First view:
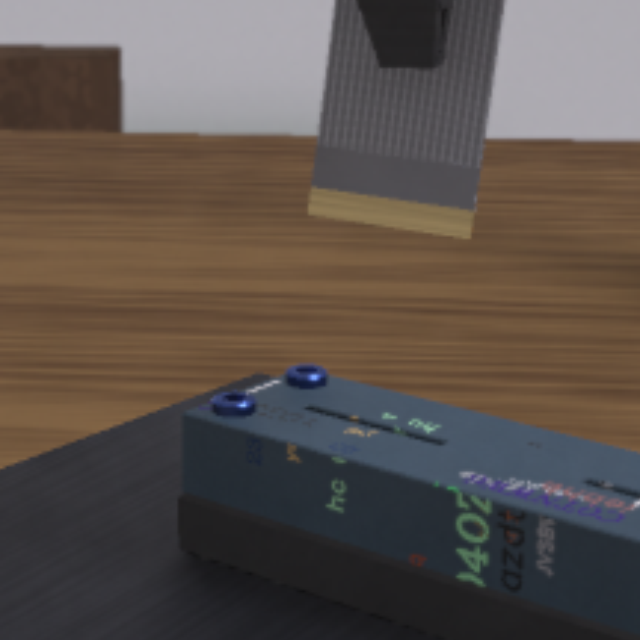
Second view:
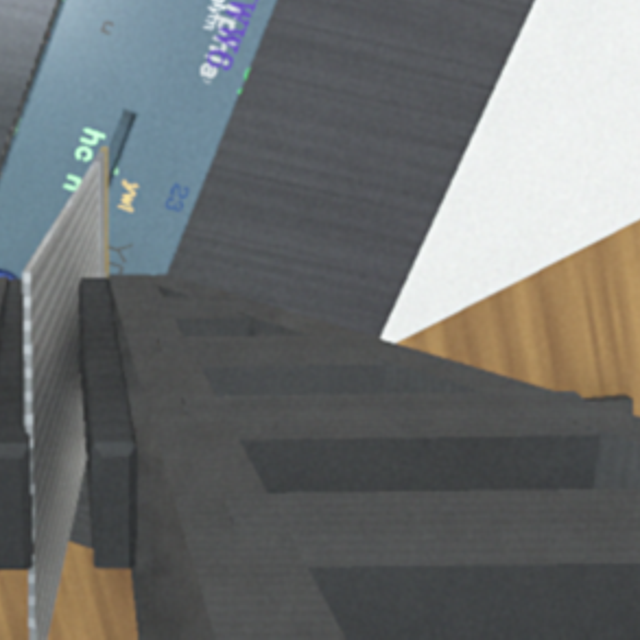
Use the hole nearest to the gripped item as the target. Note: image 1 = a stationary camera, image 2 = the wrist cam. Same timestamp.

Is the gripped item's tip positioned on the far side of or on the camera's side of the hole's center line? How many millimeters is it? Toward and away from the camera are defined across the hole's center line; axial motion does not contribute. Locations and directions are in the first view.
1.2 mm to the far side

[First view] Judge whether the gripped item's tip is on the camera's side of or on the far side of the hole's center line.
Far side

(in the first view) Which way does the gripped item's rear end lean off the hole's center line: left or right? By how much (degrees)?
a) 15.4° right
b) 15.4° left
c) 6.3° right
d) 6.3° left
c

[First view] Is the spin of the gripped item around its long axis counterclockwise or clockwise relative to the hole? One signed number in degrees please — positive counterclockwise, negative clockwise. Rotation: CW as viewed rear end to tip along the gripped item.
20.7

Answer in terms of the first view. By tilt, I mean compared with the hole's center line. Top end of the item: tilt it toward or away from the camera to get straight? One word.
toward

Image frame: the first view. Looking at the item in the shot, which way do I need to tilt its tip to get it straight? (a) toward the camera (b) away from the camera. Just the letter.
b
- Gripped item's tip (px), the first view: (388, 226)
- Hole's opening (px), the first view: (372, 423)
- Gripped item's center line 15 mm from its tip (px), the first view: (402, 121)
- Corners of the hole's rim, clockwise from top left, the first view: (300, 407), (308, 404), (447, 441), (440, 444)
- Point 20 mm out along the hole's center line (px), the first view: (375, 292)
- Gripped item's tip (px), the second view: (105, 253)
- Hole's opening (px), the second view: (100, 192)
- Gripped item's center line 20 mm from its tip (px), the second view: (84, 318)
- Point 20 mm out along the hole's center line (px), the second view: (112, 236)
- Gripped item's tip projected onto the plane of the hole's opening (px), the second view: (90, 184)
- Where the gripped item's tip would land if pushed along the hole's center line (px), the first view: (383, 421)

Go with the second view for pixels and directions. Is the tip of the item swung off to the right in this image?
Yes.

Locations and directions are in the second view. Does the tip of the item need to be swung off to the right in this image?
No.
